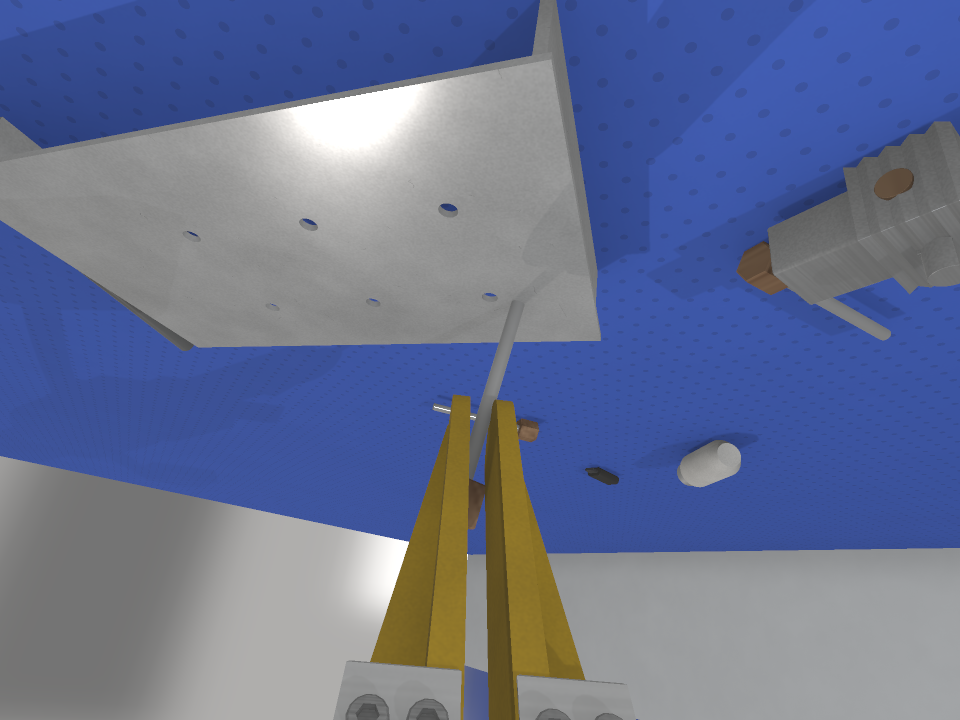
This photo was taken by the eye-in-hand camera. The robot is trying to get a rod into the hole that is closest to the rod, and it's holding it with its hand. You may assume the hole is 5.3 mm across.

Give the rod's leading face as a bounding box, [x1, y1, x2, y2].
[511, 300, 524, 307]
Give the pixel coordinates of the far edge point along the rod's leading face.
(517,306)
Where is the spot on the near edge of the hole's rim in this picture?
(490,293)
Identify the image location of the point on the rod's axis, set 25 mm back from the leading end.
(497,373)
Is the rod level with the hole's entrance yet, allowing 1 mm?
yes
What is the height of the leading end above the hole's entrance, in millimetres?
1
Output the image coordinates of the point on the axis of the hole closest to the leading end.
(489,298)
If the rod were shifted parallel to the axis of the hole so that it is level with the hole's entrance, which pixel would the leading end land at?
(518,302)
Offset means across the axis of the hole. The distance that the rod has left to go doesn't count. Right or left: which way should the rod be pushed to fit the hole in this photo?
It should be pushed to the left.
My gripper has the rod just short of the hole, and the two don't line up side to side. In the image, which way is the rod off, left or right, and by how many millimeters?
Right, 9 mm
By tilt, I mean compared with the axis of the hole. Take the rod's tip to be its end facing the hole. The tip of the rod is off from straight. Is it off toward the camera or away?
toward
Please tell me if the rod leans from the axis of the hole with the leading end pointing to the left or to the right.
right
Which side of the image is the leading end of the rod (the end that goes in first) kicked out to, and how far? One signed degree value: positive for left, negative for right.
-9°
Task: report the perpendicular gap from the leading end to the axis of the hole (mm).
9
